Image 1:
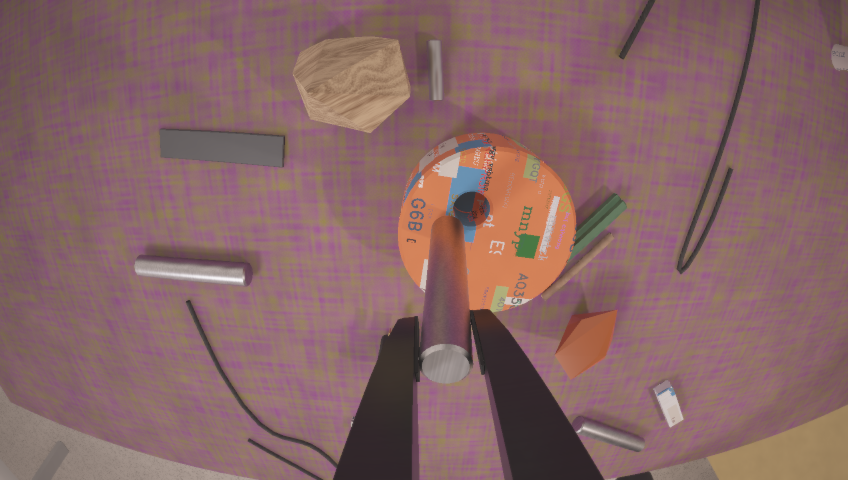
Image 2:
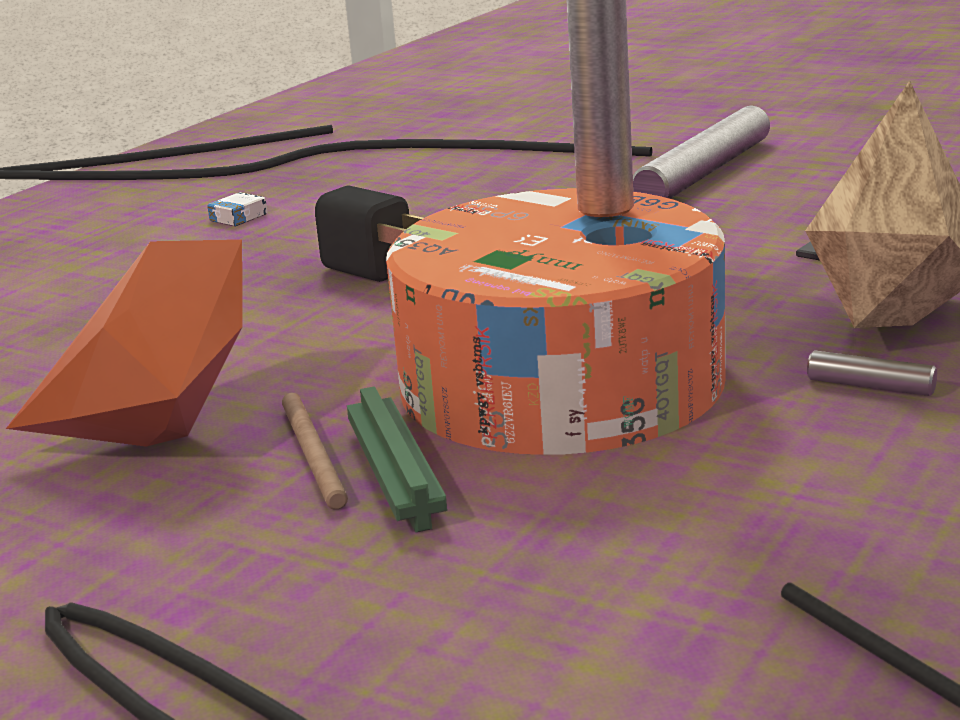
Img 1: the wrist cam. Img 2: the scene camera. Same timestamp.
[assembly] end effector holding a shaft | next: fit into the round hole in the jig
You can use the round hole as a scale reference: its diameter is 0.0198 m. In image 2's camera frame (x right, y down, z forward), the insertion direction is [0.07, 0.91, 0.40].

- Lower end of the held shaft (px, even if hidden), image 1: (447, 229)
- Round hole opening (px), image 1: (471, 210)
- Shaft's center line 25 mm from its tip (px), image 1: (447, 251)
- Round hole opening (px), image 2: (618, 232)
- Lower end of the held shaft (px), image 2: (605, 210)
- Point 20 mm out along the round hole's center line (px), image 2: (616, 167)
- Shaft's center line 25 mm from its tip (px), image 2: (602, 130)
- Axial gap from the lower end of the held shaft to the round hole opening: 2 mm
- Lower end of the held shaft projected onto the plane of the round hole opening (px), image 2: (606, 215)
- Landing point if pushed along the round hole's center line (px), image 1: (447, 228)
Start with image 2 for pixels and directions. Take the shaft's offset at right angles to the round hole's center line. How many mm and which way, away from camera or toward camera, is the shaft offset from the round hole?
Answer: 16 mm away from the camera.
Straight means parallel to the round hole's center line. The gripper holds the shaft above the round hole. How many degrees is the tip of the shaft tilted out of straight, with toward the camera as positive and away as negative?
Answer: +3°
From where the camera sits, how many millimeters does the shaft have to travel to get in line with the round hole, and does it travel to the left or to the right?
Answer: 4 mm, to the right
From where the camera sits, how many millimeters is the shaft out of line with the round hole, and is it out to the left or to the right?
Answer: 4 mm, to the left
